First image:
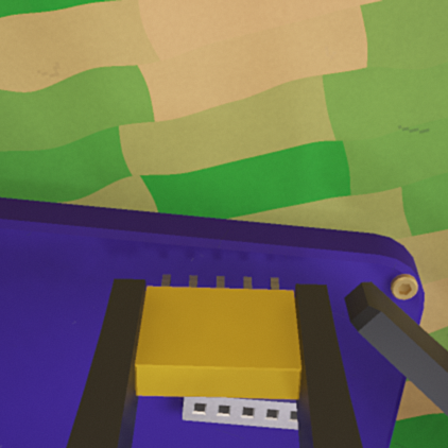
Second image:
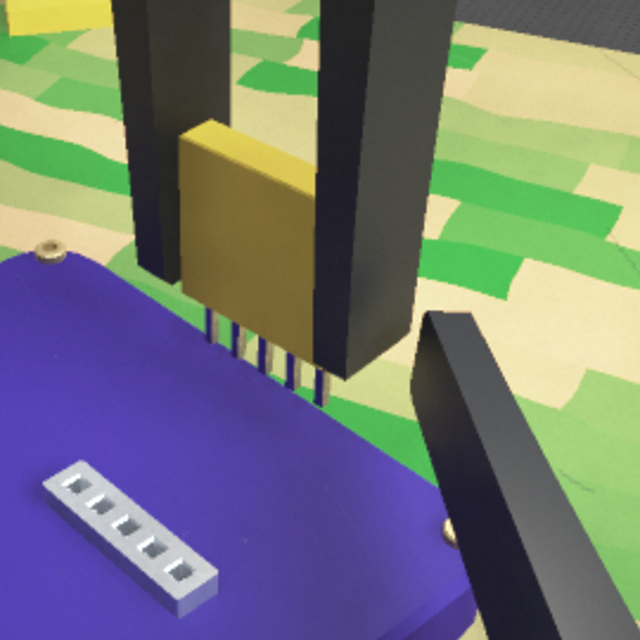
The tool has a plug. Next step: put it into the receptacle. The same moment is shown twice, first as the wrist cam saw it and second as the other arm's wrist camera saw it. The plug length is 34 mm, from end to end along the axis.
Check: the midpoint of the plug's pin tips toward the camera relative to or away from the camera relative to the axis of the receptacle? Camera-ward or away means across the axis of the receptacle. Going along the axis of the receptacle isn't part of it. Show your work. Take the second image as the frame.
The second image: tip at (265, 370), receptacle at (127, 525)
The first image: tip at (220, 279), receptacle at (247, 412)
Let g be the gap along the axis, d the offset away from the second image's camera, and s the offset to the right in the second image
s ≈ 18.8 mm
In the second image it looks 20.1 mm out along the axis: 0.7 g + 0.71 d - 0.05 s = 20.1
In the first image it looks -25.1 mm out along the axis: 0.62 g - 0.58 d - 0.53 s = -25.1
Solving: g = 1.7 mm, d = 27.9 mm
Answer: Away

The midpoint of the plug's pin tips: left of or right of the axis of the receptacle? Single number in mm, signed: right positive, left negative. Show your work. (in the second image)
Tip at (265, 370), receptacle at (127, 525)
Gap along the axis ≈ 1.7 mm
Pushed straight in, it lands at (264, 380)
Its miss has a component of 141.5 px right
Scale that way ≈ 7.53 px/mm
Offset = 141.5 / 7.53 = 18.8 mm
Answer: 18.8

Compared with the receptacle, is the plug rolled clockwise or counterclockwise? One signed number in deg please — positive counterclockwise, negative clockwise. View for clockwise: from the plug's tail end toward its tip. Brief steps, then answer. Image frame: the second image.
Across its tip, its midline runs from (208, 338) to (325, 405)
Matched to the receptacle, that would run from (212, 335) to (321, 408)
So it's rolled about 4° counterclockwise
Answer: 4

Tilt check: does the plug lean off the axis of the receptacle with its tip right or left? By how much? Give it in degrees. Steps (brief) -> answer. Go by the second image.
Tip at (265, 370)
30 mm back along its center line: (270, 185)
If it were straight, that would be at (267, 187)
The difference has a component of 3.4 px right
At about 7.95 px/mm, that's 3.4 / 7.95 = 0.4 mm
Its tail end leans asin(0.4 / 30) = 1° that way, so its tip points left
Answer: Left, 1°
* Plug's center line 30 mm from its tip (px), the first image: (218, 370)
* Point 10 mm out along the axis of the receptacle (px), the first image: (248, 443)
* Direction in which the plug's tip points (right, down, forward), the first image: [-0.01, -0.53, 0.85]
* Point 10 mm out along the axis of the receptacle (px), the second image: (122, 467)
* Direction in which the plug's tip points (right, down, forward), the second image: [0.05, 0.79, 0.61]
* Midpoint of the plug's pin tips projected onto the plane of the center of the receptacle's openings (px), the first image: (220, 275)
